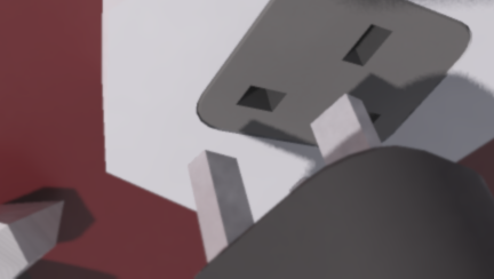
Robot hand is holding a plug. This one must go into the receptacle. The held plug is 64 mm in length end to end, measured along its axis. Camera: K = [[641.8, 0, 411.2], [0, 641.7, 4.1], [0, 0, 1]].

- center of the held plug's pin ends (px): (302, 138)
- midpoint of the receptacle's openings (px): (342, 75)
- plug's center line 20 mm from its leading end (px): (343, 247)
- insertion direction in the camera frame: [-0.36, -0.64, 0.68]
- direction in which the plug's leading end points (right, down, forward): [-0.40, -0.66, 0.64]
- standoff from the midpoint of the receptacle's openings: 10 mm
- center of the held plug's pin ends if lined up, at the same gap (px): (359, 117)
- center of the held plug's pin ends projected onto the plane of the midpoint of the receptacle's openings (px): (289, 93)
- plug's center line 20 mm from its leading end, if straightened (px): (337, 247)
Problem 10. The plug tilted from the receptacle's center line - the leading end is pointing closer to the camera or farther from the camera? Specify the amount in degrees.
closer, 2°
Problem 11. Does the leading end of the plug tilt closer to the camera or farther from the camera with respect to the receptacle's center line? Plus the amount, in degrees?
closer, 2°
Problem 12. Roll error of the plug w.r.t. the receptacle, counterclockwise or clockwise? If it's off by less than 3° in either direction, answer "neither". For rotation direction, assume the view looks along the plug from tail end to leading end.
clockwise
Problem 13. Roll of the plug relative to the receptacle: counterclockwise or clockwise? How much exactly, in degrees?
clockwise, 12°
